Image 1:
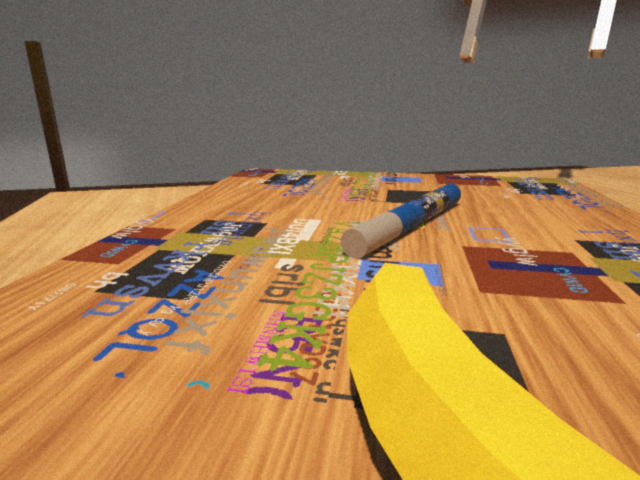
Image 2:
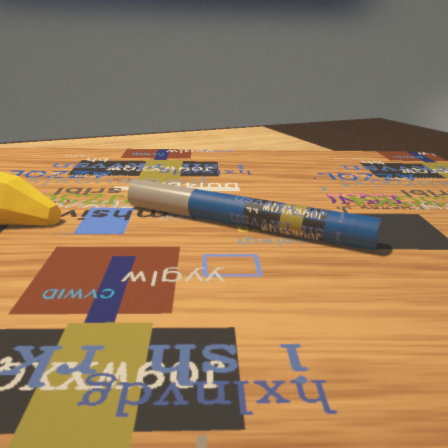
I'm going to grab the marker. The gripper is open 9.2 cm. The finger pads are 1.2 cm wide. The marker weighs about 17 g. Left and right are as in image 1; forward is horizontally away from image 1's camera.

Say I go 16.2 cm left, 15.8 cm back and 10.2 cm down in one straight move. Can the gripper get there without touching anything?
Yes.
